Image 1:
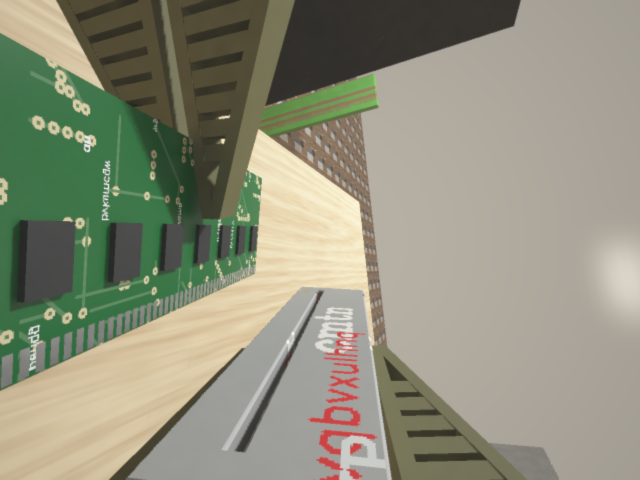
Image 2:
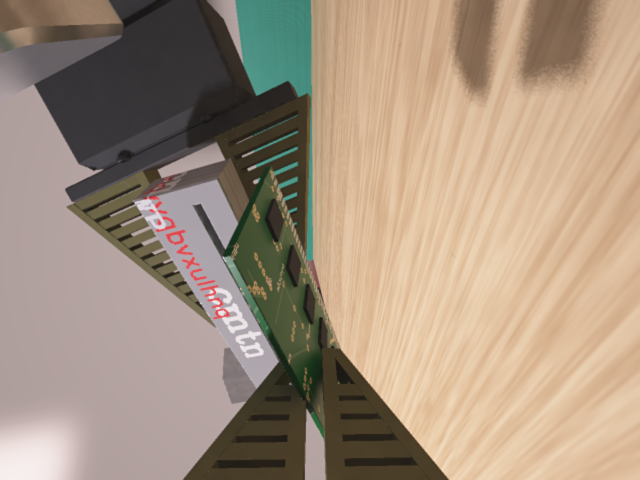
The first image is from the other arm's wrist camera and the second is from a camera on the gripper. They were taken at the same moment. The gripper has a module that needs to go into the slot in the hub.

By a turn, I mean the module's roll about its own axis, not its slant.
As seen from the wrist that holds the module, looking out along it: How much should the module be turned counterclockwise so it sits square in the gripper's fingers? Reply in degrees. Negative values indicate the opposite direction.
-16
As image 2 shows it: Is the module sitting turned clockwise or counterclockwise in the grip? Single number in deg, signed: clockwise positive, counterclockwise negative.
-16
